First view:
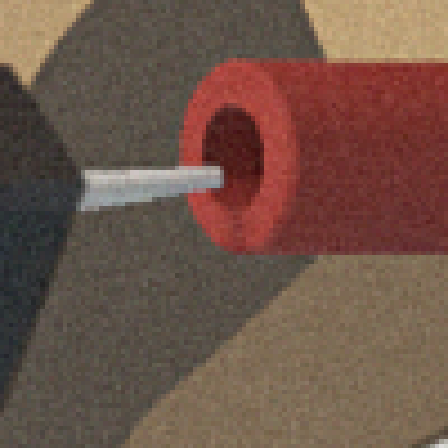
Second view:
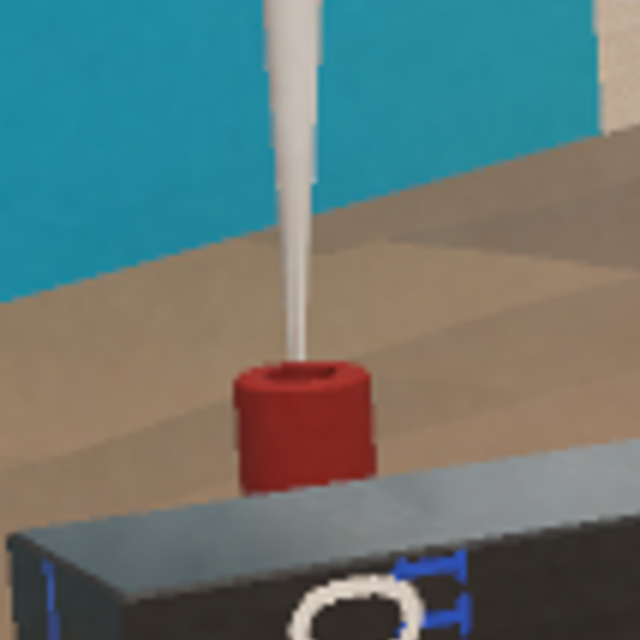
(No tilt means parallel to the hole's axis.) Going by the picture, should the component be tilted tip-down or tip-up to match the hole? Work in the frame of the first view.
tip-down

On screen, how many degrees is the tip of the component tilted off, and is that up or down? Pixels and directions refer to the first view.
6.4°, up

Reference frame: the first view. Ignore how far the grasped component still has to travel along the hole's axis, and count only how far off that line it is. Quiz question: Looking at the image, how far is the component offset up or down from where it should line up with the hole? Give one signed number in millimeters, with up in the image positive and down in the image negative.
-1 mm

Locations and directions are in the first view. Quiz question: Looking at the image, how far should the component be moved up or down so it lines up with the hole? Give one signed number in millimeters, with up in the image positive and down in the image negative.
+1 mm

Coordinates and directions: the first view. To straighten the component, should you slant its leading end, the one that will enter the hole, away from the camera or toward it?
away

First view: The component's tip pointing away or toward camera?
toward

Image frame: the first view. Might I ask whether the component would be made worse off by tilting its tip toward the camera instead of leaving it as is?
Yes
